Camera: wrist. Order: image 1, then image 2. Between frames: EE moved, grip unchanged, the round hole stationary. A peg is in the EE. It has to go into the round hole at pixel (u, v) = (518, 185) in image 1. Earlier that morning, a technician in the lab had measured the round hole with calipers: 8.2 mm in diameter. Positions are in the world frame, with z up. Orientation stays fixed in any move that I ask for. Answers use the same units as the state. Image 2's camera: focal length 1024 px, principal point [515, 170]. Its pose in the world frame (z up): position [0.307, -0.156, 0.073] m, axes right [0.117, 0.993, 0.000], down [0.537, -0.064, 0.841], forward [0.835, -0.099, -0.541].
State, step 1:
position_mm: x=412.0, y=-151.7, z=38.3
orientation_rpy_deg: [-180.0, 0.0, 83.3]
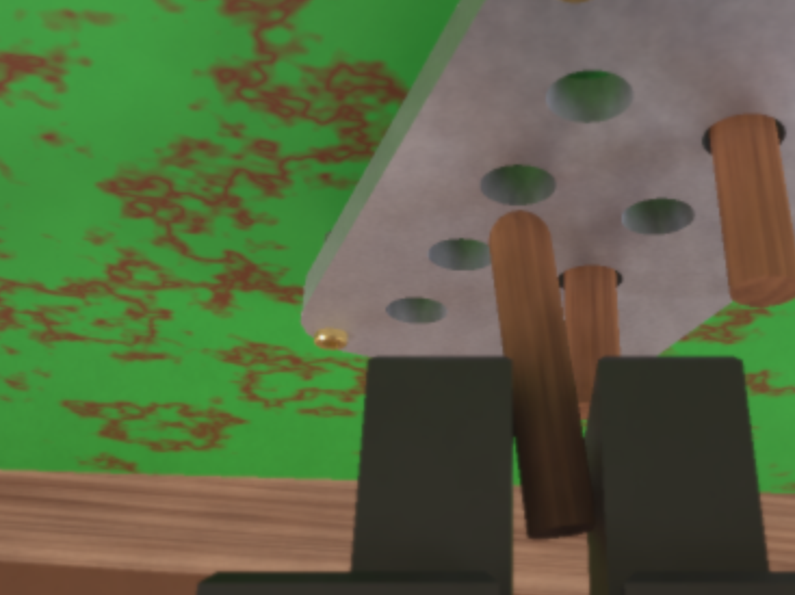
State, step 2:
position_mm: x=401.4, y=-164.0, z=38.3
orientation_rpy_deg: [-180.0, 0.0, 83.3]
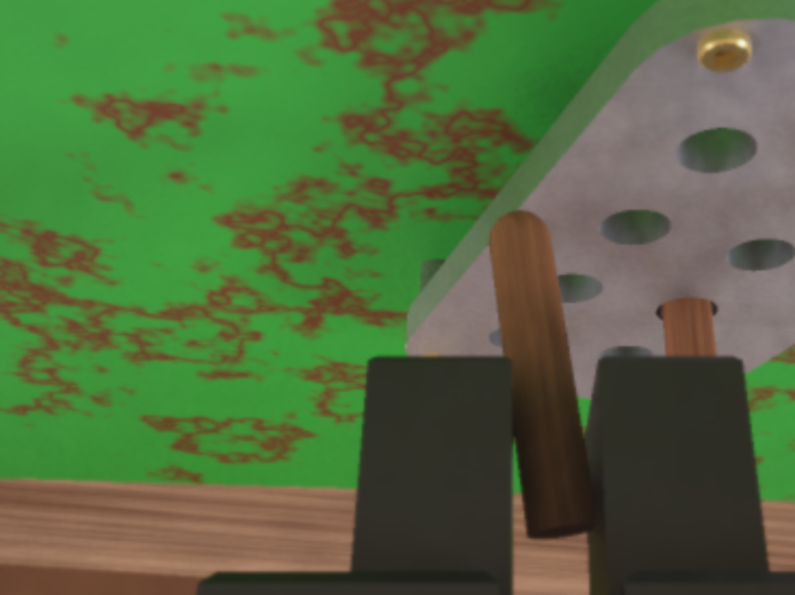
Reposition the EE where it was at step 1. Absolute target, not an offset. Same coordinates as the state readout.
x=412.0, y=-151.7, z=38.3
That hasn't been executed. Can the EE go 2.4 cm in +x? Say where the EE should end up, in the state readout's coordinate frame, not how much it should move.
x=425.4, y=-164.0, z=38.3
